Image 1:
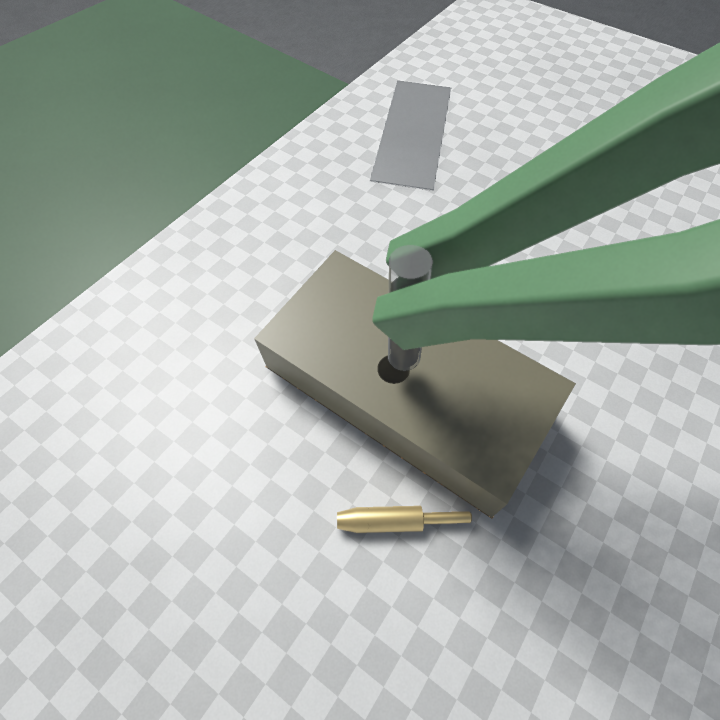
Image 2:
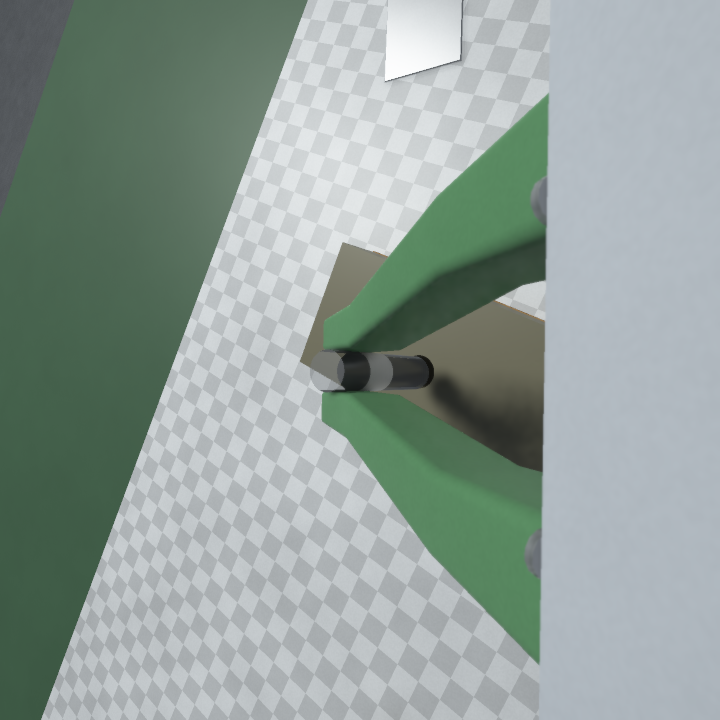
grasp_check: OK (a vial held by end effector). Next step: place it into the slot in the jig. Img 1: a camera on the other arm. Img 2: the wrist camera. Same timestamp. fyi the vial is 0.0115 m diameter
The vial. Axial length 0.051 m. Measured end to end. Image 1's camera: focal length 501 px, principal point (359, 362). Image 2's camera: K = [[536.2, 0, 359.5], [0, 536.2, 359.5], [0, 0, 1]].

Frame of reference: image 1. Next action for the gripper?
Swing the vial's tail end 2° to the near side, pivoting on its leading end. Shift the vial 3.4 mm left. Then guide it straight in.
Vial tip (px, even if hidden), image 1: (404, 357)
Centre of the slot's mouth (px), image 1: (393, 368)
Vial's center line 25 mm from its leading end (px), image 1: (406, 317)
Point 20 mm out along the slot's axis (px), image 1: (395, 342)
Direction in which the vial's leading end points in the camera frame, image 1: [0.04, 0.49, 0.87]
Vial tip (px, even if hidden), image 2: (415, 372)
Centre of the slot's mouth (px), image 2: (418, 371)
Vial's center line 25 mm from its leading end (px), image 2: (377, 372)
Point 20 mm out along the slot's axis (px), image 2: (392, 373)
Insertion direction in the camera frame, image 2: [0.53, -0.01, 0.85]
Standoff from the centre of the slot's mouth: 10.2 mm
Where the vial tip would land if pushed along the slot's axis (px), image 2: (427, 372)
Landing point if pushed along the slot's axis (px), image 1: (402, 370)
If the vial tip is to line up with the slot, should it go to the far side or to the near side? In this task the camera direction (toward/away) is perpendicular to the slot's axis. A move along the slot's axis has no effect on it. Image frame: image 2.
Far side
